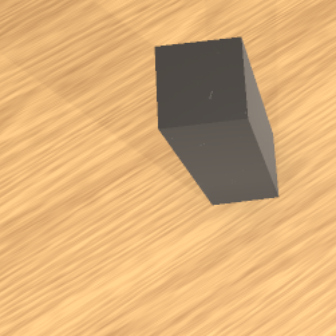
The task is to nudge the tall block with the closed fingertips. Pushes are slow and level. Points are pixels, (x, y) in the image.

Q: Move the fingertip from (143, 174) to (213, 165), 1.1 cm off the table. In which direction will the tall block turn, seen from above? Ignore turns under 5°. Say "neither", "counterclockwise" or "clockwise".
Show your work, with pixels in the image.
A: In the image, it goes mostly right.
The center of mass is at (225, 132). Projected to the push's height, it's at (240, 163).
The push's line passes through the center of mass.
Pushing right, through the center of mass, slides it with almost no turn.
Answer: neither
